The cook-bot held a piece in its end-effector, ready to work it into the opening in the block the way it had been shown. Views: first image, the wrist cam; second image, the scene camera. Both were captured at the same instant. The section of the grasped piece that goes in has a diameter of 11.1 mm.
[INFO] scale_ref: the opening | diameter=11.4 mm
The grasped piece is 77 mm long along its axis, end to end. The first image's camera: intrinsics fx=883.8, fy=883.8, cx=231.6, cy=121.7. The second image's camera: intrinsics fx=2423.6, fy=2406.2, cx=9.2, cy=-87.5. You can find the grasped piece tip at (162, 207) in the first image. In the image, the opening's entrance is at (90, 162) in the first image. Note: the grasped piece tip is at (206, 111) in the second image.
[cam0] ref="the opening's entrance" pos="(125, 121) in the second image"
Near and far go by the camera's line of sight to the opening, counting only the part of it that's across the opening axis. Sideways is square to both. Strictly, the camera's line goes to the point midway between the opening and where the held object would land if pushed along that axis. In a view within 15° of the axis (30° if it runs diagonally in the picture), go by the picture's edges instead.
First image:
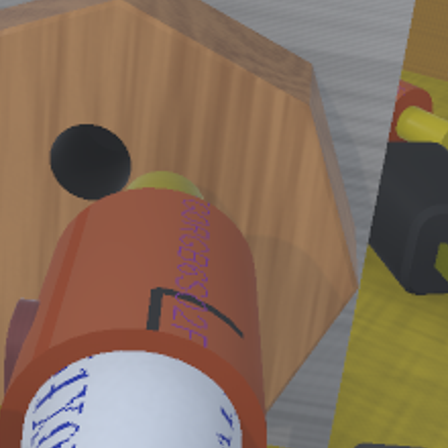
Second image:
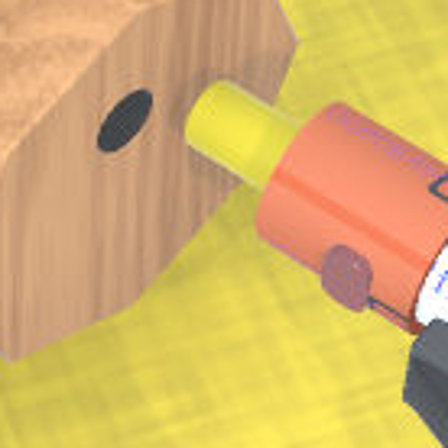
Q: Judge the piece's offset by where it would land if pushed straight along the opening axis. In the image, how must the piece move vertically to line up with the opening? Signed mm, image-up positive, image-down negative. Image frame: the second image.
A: -9 mm

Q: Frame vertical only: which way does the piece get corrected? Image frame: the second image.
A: Toward the bottom

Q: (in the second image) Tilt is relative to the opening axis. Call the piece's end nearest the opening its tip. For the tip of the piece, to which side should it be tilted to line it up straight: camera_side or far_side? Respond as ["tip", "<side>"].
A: ["tip", "far_side"]

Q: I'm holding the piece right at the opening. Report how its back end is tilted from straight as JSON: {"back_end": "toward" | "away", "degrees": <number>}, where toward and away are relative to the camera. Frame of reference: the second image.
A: {"back_end": "away", "degrees": 3.4}

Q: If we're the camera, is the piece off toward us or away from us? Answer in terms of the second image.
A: away from us

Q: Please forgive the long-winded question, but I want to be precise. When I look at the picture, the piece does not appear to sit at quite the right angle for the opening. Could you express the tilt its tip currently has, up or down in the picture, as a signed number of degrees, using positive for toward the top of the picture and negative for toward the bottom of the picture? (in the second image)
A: -5.7°
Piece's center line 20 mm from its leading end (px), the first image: (152, 291)
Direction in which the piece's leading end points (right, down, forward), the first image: [-0.01, -0.37, 0.93]
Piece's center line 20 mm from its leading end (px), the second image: (317, 179)
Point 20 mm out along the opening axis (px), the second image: (224, 200)
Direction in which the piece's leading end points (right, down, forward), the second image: [-0.76, -0.46, 0.46]
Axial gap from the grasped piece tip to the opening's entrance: 6 mm
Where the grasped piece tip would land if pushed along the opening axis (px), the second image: (179, 90)
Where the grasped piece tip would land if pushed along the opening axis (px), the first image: (170, 189)
